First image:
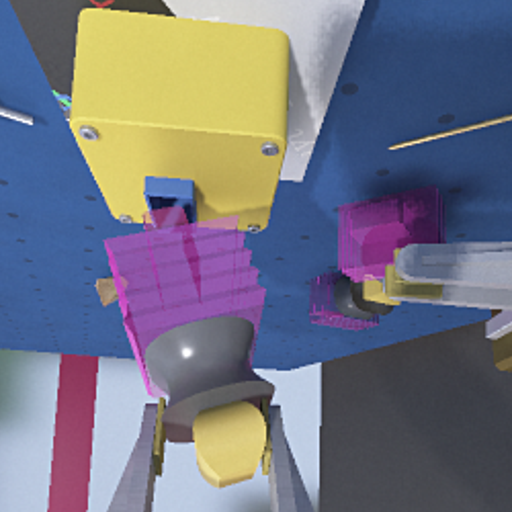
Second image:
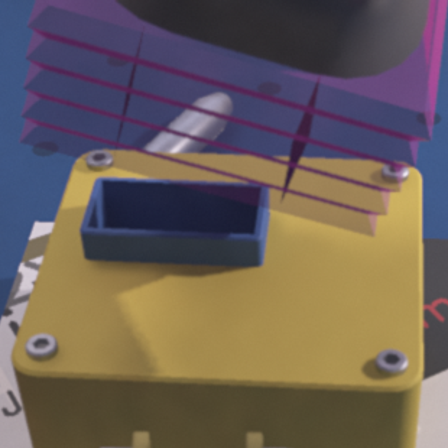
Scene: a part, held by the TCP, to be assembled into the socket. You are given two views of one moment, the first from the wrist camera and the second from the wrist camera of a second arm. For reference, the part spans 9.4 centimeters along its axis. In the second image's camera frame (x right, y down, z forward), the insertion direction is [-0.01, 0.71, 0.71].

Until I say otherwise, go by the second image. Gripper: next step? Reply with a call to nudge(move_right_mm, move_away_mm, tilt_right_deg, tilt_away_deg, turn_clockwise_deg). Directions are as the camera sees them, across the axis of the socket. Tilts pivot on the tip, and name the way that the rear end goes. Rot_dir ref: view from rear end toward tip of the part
nudge(-5.4, -0.8, -12, 21, -2)
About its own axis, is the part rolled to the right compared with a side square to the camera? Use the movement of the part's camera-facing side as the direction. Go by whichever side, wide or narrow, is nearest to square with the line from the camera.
yes
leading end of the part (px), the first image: (165, 234)
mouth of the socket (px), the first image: (172, 216)
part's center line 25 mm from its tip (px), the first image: (181, 290)
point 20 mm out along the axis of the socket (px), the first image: (169, 266)
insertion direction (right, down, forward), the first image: [0.03, -0.99, 0.13]
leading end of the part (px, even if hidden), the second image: (202, 160)
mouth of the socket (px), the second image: (176, 206)
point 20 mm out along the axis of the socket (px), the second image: (167, 115)
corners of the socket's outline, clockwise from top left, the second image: (101, 179), (261, 186), (254, 234), (87, 227)
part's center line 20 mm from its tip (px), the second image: (222, 94)
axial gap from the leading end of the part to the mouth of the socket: 9.4 mm
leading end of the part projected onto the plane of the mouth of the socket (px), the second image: (205, 201)
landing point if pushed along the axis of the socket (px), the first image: (166, 209)
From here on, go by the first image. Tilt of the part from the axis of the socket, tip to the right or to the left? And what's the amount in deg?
16.0° left
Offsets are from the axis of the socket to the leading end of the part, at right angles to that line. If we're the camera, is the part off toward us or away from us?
toward us
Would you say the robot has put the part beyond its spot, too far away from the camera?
No
